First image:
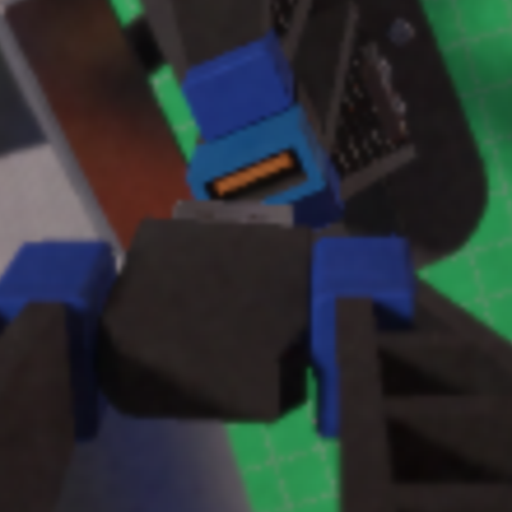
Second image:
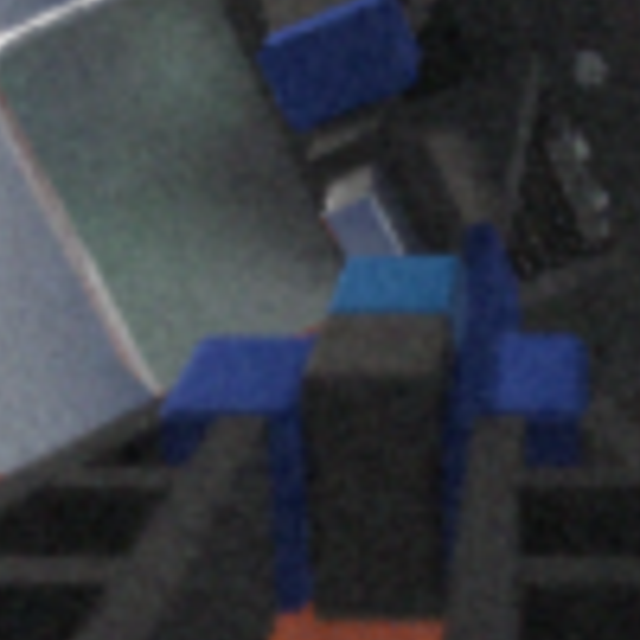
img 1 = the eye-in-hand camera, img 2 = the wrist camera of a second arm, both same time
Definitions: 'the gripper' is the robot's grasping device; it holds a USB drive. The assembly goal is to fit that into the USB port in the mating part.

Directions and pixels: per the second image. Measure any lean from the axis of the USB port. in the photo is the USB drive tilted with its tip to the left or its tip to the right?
right
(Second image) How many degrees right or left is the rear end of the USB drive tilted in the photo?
2° left.
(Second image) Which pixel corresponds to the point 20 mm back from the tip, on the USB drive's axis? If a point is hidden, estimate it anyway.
(389, 210)
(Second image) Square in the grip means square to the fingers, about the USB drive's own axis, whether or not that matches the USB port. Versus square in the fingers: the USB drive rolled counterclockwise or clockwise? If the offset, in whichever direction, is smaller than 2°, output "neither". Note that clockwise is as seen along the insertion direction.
Clockwise
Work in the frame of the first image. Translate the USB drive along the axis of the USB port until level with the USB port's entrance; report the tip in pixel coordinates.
(243, 152)
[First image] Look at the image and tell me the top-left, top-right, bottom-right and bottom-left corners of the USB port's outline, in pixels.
(201, 183), (294, 145), (310, 180), (218, 218)
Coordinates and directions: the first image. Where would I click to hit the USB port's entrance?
(255, 182)
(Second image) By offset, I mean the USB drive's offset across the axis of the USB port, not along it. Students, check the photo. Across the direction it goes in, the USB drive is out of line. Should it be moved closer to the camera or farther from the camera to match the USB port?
Closer
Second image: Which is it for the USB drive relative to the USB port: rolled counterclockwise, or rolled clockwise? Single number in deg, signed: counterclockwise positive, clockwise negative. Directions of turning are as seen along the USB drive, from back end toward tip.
-26
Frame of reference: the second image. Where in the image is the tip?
(380, 267)
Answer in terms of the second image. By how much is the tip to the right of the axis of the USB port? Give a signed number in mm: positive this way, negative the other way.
-3.8
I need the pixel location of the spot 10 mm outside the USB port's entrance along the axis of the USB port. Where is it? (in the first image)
(253, 207)
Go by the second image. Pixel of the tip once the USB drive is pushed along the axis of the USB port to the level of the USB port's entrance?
(349, 366)
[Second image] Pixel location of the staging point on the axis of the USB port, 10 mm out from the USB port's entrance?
(416, 323)
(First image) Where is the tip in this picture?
(234, 221)
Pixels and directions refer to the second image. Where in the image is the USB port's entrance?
(406, 364)
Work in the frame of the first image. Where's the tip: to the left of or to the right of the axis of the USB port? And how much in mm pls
1.9 mm left
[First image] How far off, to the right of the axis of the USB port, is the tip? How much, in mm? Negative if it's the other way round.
-1.9
